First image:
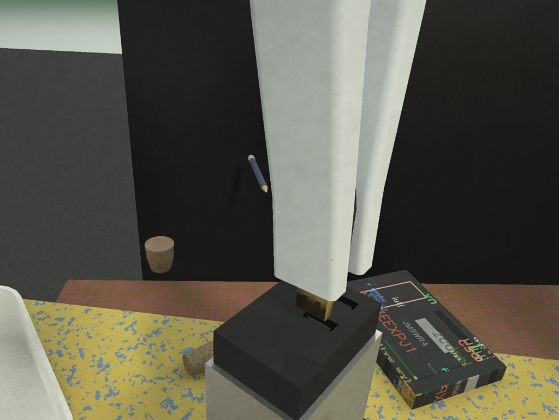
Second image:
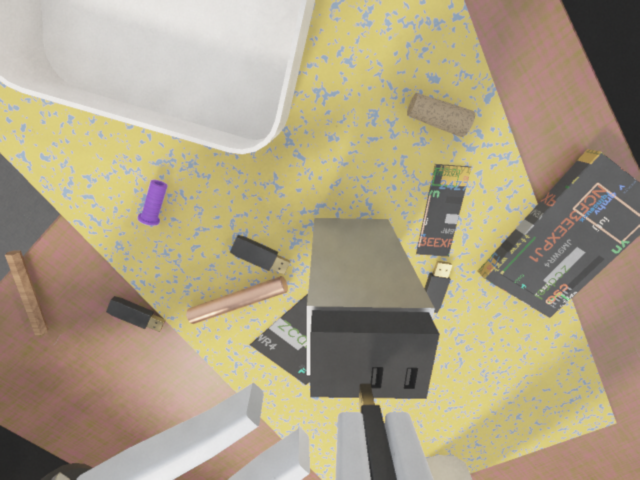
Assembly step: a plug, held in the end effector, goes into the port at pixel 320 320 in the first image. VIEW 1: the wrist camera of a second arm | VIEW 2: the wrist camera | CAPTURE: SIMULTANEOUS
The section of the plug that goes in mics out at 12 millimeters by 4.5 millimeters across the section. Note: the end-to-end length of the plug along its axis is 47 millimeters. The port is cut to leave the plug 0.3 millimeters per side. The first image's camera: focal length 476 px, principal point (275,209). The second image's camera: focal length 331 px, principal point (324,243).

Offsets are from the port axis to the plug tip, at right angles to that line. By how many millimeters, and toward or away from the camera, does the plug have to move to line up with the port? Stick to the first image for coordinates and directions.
5.7 mm away from the camera.

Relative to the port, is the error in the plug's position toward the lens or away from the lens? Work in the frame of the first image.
Toward the lens

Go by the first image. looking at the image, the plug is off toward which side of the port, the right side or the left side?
the left side

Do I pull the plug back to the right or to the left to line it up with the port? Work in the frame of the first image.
right
